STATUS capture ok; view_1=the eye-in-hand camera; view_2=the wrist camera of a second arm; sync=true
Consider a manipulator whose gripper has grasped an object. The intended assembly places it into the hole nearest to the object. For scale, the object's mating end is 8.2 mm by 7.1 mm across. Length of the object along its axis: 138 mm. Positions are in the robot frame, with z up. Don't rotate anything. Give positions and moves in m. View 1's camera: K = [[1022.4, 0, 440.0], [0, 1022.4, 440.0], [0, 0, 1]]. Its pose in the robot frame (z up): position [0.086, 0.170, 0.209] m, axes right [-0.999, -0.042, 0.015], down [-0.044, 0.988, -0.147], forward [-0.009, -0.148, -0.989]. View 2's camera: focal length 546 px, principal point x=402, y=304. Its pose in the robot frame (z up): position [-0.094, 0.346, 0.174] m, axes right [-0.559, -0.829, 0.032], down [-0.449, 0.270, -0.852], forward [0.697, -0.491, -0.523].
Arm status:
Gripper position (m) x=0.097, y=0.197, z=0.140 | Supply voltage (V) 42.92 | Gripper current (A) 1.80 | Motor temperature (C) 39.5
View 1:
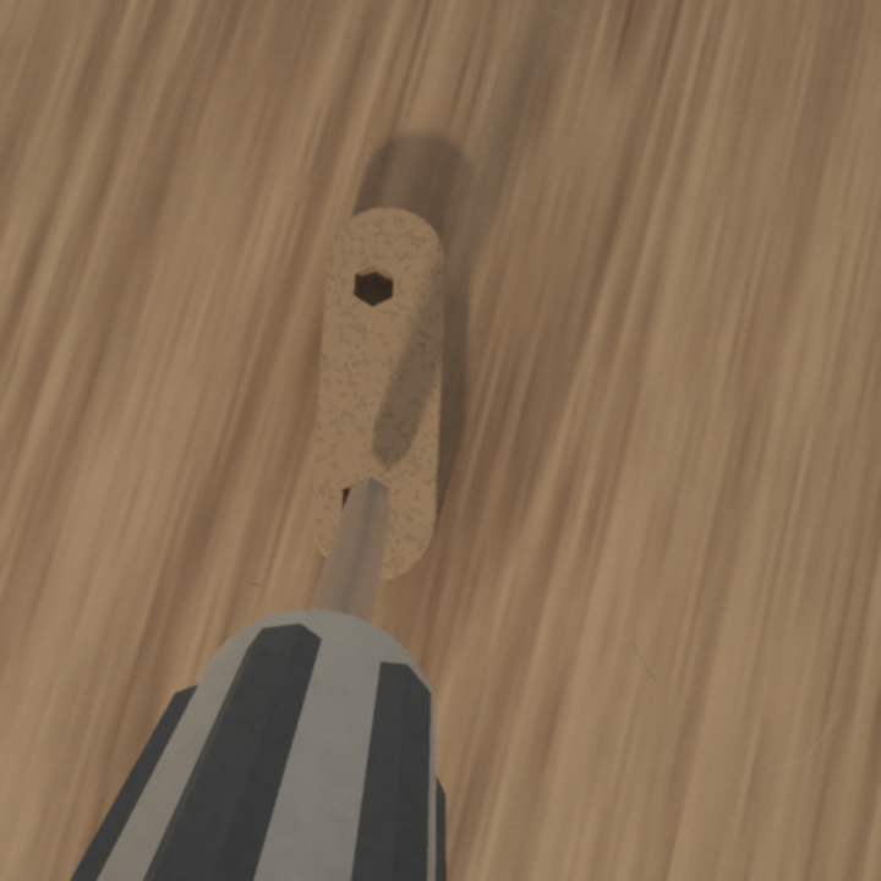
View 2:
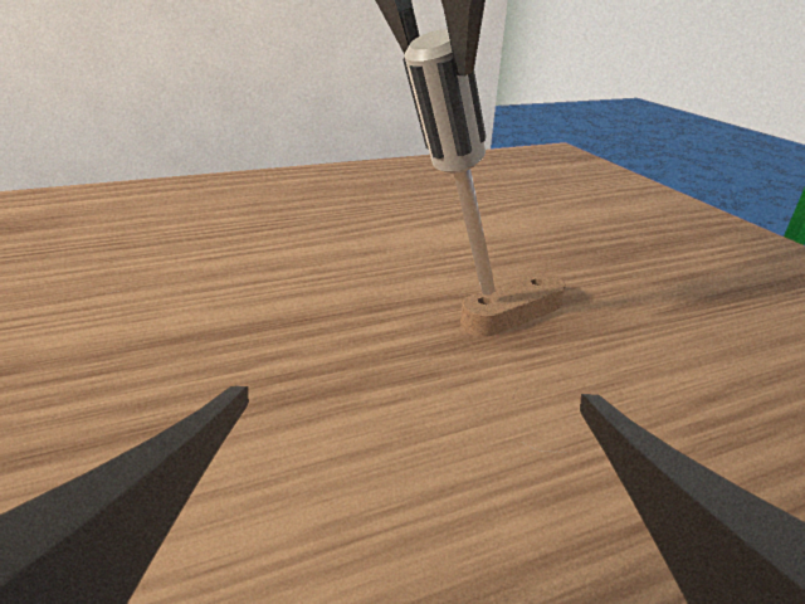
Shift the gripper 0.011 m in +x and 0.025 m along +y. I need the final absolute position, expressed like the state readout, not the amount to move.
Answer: x=0.108, y=0.222, z=0.140
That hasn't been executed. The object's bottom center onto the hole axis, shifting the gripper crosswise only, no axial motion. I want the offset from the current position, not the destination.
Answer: x=0.002, y=0.000, z=0.000
